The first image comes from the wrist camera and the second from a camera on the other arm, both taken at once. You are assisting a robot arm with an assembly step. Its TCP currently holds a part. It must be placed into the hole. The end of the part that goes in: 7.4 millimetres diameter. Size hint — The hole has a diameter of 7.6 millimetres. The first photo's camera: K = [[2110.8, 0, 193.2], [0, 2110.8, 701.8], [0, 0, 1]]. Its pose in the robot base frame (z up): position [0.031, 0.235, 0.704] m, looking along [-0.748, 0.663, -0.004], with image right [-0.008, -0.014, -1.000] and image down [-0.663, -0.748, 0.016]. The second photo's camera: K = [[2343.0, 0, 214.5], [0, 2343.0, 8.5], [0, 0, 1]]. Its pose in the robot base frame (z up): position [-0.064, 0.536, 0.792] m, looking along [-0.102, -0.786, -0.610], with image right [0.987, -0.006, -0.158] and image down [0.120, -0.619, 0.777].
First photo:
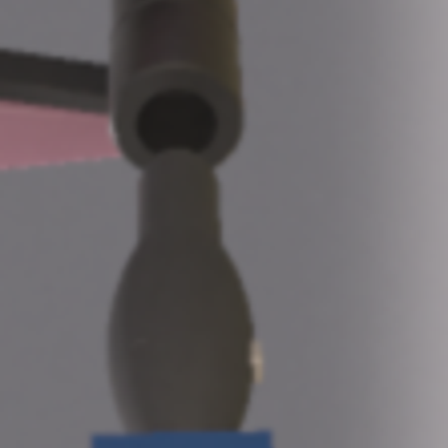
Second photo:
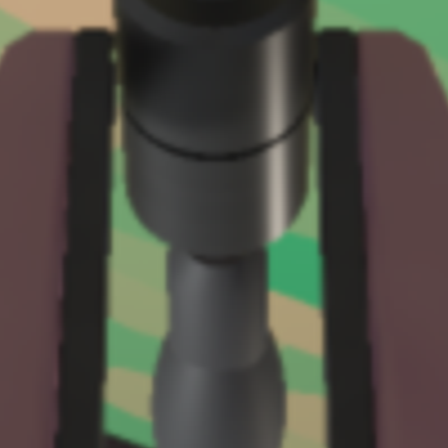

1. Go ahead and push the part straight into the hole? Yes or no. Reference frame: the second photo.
Yes. It's lined up and straight, so slide it straight in.

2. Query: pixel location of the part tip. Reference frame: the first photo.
[178, 171]

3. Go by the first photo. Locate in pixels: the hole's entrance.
[176, 124]

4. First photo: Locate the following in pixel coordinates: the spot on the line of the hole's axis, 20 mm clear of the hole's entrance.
[179, 256]

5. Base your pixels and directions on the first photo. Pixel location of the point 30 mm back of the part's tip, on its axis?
[181, 388]

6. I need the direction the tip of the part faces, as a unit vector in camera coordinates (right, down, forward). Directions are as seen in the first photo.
[-0.01, -0.75, 0.66]

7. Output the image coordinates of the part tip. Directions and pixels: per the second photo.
[217, 238]

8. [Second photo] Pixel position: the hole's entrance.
[216, 181]

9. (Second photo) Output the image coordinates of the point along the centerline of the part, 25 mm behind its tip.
[218, 411]

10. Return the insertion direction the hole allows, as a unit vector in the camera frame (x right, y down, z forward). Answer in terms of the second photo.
[-0.01, -0.62, -0.79]

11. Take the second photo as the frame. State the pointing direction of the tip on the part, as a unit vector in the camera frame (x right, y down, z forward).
[-0.01, -0.62, -0.79]

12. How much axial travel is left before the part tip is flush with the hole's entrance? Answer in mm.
7.3 mm

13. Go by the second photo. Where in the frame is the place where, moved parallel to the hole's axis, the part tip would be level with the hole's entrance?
[216, 180]

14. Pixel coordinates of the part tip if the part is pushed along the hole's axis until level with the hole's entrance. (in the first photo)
[176, 125]
